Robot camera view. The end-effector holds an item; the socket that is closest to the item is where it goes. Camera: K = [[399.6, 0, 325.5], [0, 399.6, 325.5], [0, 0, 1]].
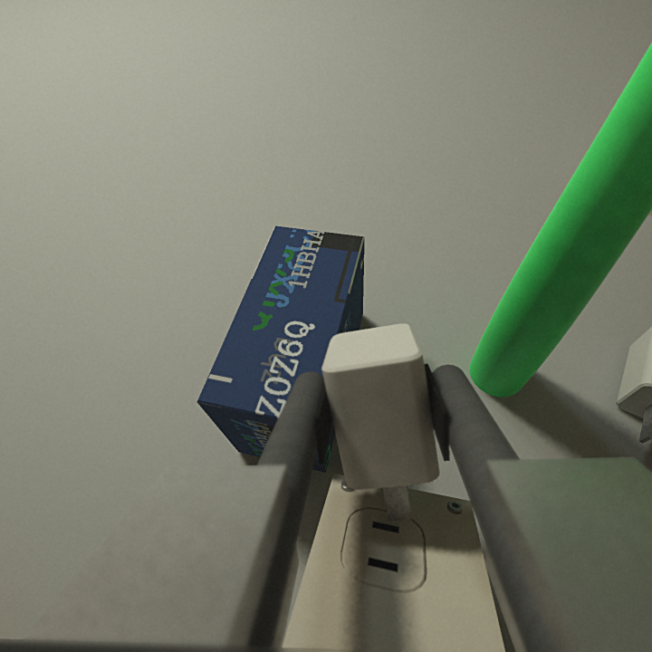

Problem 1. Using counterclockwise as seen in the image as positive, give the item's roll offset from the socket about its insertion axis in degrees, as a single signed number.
6
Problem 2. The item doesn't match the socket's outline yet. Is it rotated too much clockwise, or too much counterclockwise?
It's rotated too much counterclockwise.
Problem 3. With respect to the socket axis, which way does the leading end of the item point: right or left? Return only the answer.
Right
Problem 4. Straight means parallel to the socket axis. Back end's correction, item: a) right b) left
a
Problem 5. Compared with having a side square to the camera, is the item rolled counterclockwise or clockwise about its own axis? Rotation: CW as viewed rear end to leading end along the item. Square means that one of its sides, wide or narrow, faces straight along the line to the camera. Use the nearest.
Clockwise
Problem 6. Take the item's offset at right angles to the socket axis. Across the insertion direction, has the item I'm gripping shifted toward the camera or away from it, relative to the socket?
It has shifted away from the camera.
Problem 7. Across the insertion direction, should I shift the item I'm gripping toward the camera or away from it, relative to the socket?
I should shift it toward the camera.
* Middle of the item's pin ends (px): [398, 503]
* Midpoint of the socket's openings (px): [384, 544]
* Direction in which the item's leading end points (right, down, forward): [0.19, 0.95, 0.23]
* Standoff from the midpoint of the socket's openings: 2.2 mm
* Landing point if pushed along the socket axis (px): [397, 509]
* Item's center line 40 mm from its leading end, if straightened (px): [419, 375]
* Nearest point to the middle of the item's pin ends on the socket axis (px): [385, 537]
